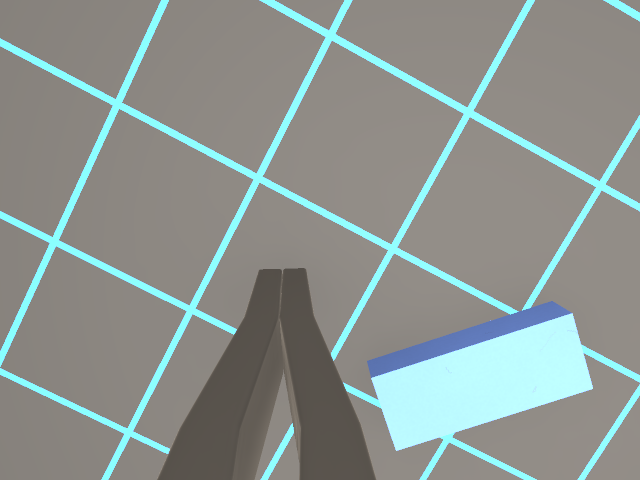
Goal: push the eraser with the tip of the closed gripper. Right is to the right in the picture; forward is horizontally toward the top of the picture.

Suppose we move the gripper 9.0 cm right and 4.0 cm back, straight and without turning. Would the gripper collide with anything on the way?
Yes

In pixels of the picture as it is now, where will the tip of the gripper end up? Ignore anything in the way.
(597, 434)

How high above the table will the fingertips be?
0.6 cm
